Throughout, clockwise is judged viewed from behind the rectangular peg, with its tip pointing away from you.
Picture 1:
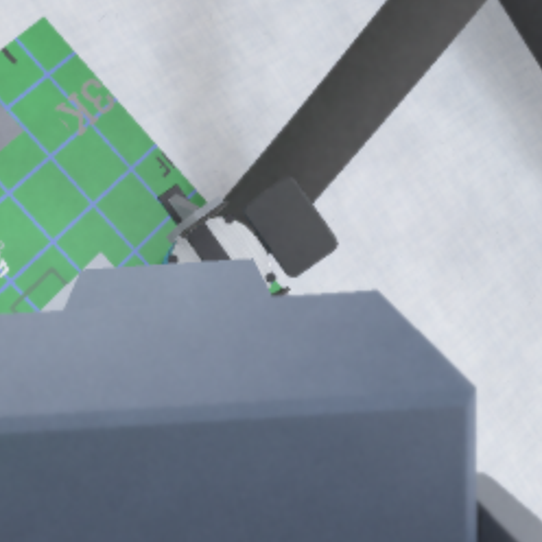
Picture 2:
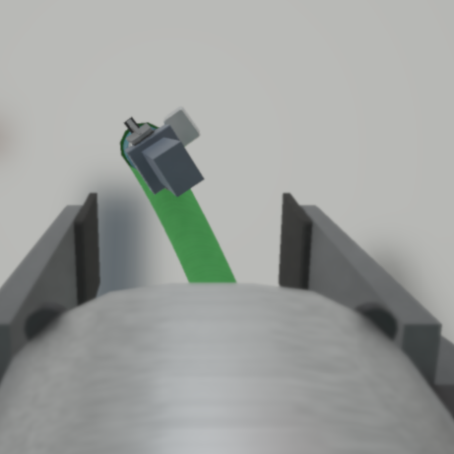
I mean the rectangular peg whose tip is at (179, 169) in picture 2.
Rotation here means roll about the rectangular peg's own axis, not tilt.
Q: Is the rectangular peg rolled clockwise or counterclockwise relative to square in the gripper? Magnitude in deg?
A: 4° counterclockwise
